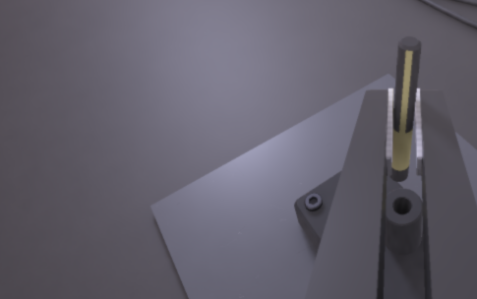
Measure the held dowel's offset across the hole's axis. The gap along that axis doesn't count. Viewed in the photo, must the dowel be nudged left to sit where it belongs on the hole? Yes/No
No
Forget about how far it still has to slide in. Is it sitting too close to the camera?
Yes
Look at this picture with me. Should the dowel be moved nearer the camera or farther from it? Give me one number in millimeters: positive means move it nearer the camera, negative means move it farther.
-0.8 mm
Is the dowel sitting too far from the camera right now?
No
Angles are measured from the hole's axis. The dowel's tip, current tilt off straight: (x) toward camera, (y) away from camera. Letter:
x
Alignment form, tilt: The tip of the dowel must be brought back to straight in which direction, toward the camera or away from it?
The tip must be brought back 4° away from the camera.
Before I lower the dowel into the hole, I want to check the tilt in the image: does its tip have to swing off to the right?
Yes
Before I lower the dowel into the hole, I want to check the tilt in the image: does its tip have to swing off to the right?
Yes
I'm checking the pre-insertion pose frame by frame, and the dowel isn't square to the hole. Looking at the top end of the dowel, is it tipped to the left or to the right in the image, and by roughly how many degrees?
To the right, about 4°
